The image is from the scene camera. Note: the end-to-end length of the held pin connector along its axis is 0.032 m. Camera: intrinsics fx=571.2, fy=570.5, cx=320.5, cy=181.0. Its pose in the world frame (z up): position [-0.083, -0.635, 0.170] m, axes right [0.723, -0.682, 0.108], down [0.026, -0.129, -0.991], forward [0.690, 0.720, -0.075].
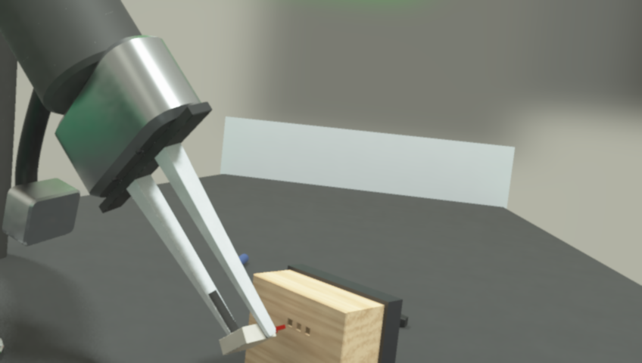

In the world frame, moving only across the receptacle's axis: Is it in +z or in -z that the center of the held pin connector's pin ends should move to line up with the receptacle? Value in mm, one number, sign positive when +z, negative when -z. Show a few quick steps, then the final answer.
Move down in the image ≈ 0.1 mm, along [0.00, -0.42, -0.91]
Move away from the camera ≈ -9.4 mm, along [0.00, 0.91, -0.42]
z: 0.1 × -0.91 + -9.4 × -0.42 = 3.9 mm
Final answer: 3.9
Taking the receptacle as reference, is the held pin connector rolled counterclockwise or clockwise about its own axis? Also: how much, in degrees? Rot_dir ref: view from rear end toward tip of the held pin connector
Counterclockwise, 35 degrees
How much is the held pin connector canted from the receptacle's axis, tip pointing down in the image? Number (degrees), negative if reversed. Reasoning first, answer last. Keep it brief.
Tip at (276, 330)
30 mm back along its center line: (235, 340)
If it were straight, that would be at (235, 339)
The difference has a component of 1.8 px down in the image
At about 1.83 px/mm, that's 1.8 / 1.83 = 1.0 mm
Its rear end leans asin(1.0 / 30) = 2° that way, so its tip points up in the image
Final answer: -2
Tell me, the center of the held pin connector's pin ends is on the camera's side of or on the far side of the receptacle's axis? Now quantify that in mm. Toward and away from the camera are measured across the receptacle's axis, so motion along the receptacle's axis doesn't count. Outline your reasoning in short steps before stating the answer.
Tip at (276, 330), receptacle at (298, 326)
Gap along the axis ≈ 9.6 mm
Pushed straight in, it lands at (288, 328)
Its miss has a component of 10.0 px away from the camera
Scale that way ≈ 1.06 px/mm
Offset = 10.0 / 1.06 = 9.4 mm
Final answer: Far side, 9.4 mm
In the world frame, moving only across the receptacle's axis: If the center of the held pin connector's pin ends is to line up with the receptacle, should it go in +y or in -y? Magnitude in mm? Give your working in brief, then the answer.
Move down in the image ≈ 0.1 mm, along [0.00, -0.42, -0.91]
Move away from the camera ≈ -9.4 mm, along [0.00, 0.91, -0.42]
y: 0.1 × -0.42 + -9.4 × 0.91 = -8.6 mm
Final answer: -y, 8.6 mm
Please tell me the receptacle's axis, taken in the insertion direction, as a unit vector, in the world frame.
[1.00, 0.00, 0.00]
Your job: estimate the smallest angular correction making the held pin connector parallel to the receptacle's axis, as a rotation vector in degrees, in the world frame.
[0, 1, -2]
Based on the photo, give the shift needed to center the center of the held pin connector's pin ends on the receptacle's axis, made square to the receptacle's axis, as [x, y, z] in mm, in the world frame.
[0.0, -8.6, 3.8]
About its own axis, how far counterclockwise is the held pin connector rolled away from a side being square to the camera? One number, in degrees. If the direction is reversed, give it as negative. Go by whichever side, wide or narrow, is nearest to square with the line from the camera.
8
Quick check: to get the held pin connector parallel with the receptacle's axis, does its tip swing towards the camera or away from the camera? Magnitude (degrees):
Towards, 1 degree
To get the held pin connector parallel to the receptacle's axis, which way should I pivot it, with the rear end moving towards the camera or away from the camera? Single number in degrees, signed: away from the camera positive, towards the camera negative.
1
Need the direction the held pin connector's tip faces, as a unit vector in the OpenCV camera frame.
[0.71, 0.00, 0.71]
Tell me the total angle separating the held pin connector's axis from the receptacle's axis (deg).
2 degrees
